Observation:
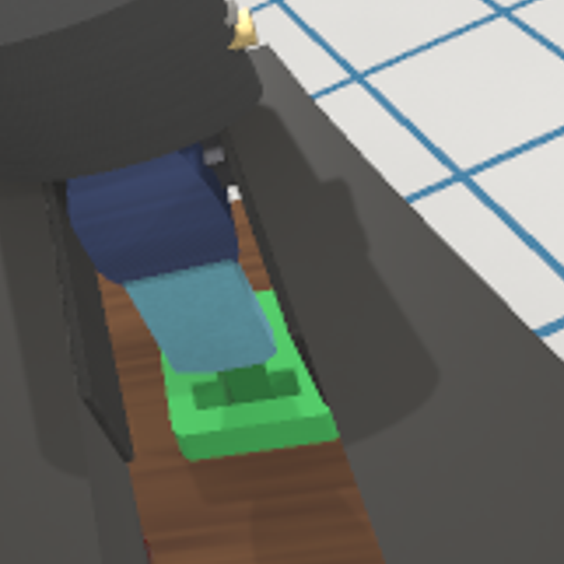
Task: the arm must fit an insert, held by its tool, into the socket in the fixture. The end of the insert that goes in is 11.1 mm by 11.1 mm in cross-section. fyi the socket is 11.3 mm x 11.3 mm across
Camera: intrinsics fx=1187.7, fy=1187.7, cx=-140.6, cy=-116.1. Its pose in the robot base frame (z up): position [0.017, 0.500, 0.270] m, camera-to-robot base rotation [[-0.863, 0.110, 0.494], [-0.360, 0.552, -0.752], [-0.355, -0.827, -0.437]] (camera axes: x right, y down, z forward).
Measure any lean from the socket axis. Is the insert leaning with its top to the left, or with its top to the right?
Top to the left

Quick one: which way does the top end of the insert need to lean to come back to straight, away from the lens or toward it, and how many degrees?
Away from the lens, 4°

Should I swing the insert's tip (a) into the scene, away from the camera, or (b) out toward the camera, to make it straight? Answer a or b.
b

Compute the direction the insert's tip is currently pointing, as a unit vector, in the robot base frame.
[-0.08, -0.11, -0.99]

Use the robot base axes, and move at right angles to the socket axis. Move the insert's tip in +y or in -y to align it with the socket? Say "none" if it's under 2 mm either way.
none

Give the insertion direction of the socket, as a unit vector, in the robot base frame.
[0.00, 0.00, -1.00]

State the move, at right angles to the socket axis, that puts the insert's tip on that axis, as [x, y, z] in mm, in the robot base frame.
[-0.1, -0.3, 0.0]

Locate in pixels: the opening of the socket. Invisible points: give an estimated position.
(238, 358)

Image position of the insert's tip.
(231, 343)

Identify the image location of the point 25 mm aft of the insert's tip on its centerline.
(157, 205)

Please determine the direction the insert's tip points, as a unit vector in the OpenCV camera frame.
[0.46, 0.75, 0.48]

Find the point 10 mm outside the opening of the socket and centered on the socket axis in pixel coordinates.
(218, 299)

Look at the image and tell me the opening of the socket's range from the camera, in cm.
15.2 cm

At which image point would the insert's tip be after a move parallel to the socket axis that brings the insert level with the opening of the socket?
(237, 360)
